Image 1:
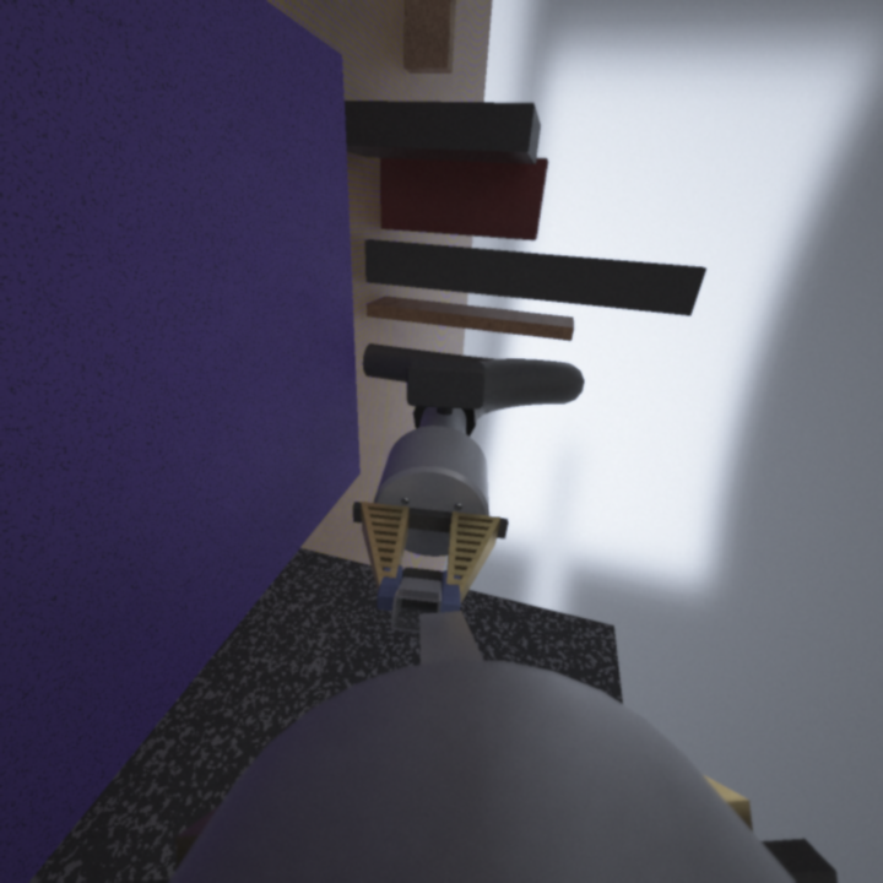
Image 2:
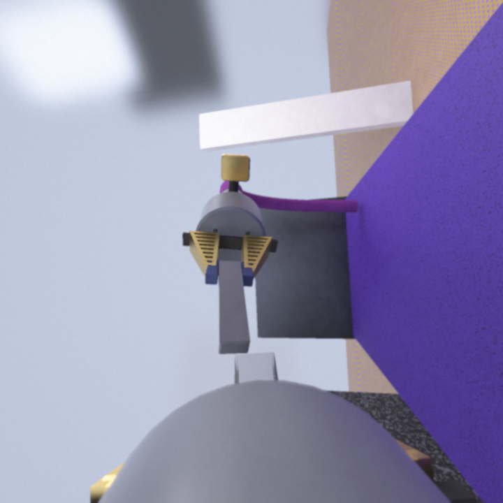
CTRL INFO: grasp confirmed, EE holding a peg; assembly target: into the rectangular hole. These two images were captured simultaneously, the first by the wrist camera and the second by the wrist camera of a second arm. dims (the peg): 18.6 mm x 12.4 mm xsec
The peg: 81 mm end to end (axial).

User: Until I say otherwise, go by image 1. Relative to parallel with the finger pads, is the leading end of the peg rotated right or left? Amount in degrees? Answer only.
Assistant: 4° left
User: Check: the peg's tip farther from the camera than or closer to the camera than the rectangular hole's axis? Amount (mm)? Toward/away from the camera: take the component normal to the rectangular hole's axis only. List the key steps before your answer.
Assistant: Image 1: leading end at (441, 626), rectangular hole at (415, 614)
Image 2: leading end at (234, 349), rectangular hole at (255, 362)
Let g be the gap along the axis, d the offset away from image 1's camera, and s the offset to the right in image 1
s ≈ 12.1 mm
In image 1 it looks 2.4 mm out along the axis: 0.3 g + 0.95 d - 0.09 s = 2.4
In image 2 it looks 8.2 mm out along the axis: 0.83 g - 0.56 d - 0.01 s = 8.2
Solving: g = 10.3 mm, d = 0.4 mm
Answer: 0.4 mm farther
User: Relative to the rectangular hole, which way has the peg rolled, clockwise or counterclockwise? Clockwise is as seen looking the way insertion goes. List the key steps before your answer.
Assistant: Across its leading end, its midline runs from (422, 628) to (459, 625)
Matched to the rectangular hole, that would run from (422, 624) to (459, 628)
So it's rolled about 10° counterclockwise
Answer: Counterclockwise
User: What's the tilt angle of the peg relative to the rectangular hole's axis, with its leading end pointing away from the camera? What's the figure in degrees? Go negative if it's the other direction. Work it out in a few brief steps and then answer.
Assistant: Leading end at (441, 626)
30 mm back along its center line: (445, 648)
If it were straight, that would be at (440, 654)
The difference has a component of 6.5 px closer to the camera
At about 2.79 px/mm, that's 6.5 / 2.79 = 2.3 mm
Its back end leans asin(2.3 / 30) = 4° that way, so its leading end points farther from the camera
Answer: 4
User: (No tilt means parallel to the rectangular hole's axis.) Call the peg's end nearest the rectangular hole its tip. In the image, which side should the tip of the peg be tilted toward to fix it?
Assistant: Right
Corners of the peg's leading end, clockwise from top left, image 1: (422, 616), (458, 613), (460, 637), (423, 640)
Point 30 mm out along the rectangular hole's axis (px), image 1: (410, 638)
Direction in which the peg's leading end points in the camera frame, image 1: [-0.06, 0.16, 0.98]
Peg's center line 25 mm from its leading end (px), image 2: (232, 316)
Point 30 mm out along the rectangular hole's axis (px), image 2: (252, 322)
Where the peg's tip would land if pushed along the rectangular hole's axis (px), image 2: (234, 364)
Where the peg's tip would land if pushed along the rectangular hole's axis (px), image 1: (441, 619)
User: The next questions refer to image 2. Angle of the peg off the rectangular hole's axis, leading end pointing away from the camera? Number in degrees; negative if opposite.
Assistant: 4
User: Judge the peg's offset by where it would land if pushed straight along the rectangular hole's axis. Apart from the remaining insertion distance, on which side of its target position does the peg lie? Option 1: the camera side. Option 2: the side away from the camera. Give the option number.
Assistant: 2
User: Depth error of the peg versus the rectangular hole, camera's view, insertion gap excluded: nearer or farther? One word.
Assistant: farther
